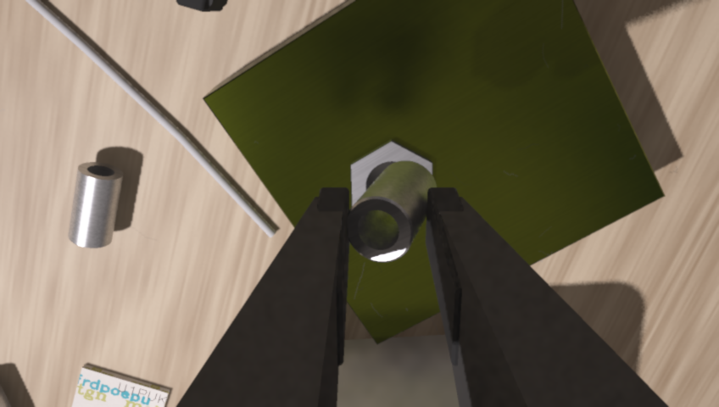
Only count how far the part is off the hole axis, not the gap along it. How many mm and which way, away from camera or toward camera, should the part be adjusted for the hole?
14.8 mm away from the camera.
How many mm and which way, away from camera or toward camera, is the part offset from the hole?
14.8 mm toward the camera.
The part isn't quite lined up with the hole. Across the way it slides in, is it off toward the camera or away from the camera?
toward
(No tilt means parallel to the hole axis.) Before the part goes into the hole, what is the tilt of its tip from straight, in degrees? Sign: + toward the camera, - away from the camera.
-4°
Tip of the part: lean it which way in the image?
Left
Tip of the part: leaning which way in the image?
Right
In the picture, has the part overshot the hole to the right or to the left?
It has overshot to the right.
